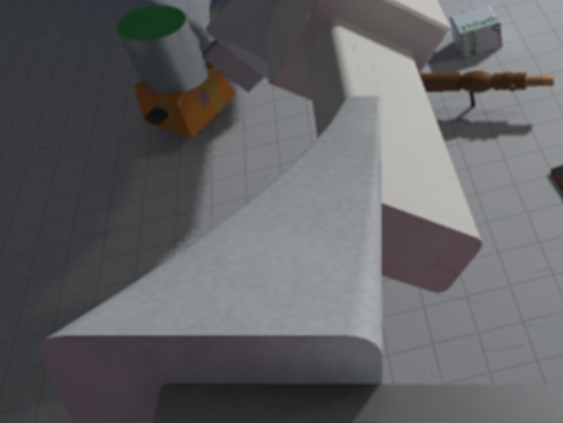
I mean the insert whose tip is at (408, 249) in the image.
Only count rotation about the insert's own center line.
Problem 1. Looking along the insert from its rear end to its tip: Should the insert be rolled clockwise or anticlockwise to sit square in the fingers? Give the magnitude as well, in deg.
anticlockwise, 16 degrees
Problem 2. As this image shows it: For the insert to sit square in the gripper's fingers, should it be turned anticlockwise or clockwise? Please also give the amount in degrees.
clockwise, 16 degrees
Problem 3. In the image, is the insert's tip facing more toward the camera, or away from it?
toward
